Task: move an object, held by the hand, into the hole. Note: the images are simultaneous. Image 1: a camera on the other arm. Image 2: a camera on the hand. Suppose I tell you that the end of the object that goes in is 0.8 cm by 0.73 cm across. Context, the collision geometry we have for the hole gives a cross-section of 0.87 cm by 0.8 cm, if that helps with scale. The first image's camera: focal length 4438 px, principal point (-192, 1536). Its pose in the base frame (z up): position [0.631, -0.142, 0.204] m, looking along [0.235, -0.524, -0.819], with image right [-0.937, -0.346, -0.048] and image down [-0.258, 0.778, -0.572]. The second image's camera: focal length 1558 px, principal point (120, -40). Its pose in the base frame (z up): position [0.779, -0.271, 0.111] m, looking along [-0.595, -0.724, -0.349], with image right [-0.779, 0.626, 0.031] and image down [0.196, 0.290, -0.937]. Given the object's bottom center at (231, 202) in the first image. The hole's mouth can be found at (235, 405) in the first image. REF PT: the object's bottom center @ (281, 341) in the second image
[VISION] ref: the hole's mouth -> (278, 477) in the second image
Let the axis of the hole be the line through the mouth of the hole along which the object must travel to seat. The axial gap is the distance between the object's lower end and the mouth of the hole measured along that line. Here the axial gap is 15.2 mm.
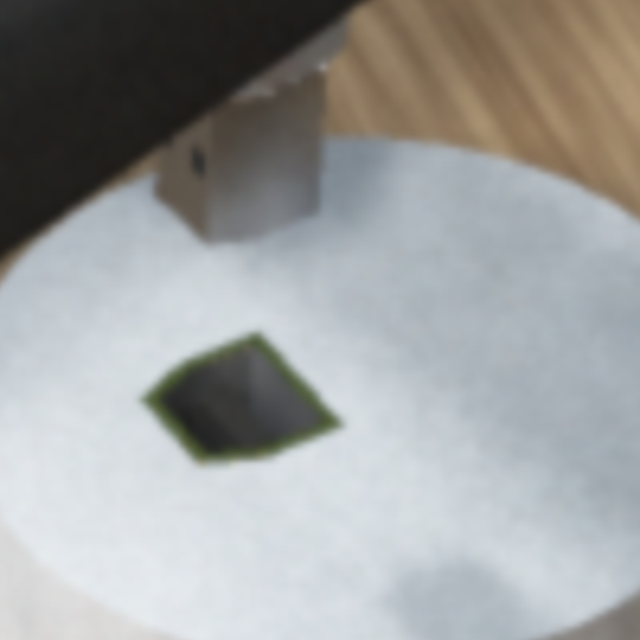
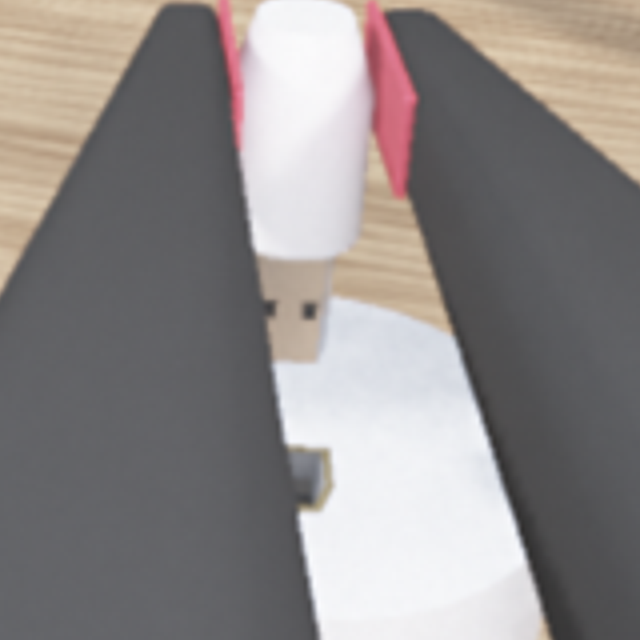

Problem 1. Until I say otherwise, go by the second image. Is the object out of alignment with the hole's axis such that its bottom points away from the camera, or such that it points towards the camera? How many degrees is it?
0°
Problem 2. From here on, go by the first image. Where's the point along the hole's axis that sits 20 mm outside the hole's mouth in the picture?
(245, 142)
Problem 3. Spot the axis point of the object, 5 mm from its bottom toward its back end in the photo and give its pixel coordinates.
(233, 134)
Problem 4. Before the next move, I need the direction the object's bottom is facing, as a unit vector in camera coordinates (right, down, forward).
[0.05, 0.57, 0.82]
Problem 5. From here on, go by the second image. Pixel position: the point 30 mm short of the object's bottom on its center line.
(304, 36)
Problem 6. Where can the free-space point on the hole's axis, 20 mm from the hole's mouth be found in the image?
(293, 293)
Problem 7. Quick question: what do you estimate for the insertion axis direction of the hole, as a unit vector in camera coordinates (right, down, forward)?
[-0.03, 0.94, 0.35]
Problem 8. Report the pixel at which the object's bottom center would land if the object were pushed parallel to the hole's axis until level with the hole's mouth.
(270, 479)
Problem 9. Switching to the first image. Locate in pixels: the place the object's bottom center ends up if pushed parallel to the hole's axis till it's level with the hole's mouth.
(223, 399)
